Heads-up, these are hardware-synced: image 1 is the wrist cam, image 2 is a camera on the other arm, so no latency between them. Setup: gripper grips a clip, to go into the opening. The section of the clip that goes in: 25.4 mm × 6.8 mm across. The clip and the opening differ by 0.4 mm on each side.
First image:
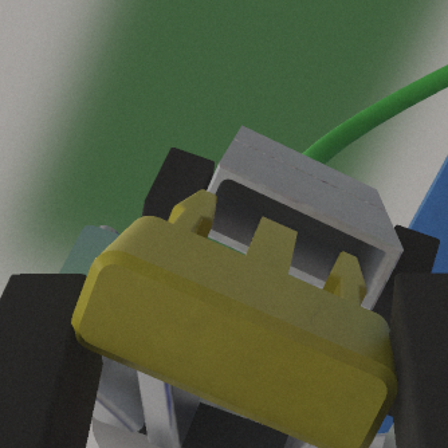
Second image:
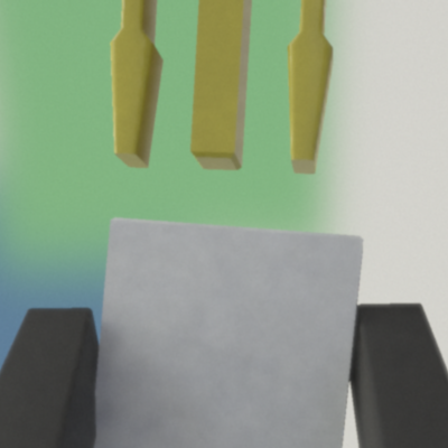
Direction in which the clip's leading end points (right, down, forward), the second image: [-0.06, 1.00, 0.06]
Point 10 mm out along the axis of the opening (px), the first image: (296, 256)
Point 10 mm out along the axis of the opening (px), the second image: (249, 148)
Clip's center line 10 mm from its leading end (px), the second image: (221, 76)
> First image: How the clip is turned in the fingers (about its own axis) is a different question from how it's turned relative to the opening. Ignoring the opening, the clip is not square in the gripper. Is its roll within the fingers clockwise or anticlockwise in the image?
Clockwise
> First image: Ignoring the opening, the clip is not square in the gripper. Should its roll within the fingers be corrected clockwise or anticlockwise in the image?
Anticlockwise
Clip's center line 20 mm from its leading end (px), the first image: (257, 285)
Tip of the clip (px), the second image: (216, 163)
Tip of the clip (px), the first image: (269, 246)
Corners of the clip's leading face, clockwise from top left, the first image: (200, 188), (358, 258), (337, 303), (181, 234)
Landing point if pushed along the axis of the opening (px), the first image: (271, 234)
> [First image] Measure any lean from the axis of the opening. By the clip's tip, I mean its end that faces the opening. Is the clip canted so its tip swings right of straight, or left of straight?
Right
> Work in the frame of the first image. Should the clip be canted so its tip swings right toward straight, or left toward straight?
Left
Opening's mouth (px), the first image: (296, 239)
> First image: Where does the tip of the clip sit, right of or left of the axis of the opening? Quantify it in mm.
3.5 mm left
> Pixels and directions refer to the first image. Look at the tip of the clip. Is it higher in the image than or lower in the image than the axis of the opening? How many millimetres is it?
0.7 mm higher
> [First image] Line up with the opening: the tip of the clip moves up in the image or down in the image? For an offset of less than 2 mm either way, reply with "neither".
neither
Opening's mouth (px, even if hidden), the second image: (241, 233)
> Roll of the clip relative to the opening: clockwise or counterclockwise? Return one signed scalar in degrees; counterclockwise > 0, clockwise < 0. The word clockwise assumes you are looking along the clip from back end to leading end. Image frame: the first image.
2
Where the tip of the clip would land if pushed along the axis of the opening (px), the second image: (210, 230)
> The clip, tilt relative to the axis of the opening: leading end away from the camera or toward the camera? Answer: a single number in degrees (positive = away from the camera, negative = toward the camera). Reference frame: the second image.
1
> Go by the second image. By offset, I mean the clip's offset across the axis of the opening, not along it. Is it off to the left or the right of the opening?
left
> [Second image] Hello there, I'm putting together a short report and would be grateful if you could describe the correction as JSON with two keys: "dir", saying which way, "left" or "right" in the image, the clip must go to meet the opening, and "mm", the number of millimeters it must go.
{"dir": "right", "mm": 3.6}
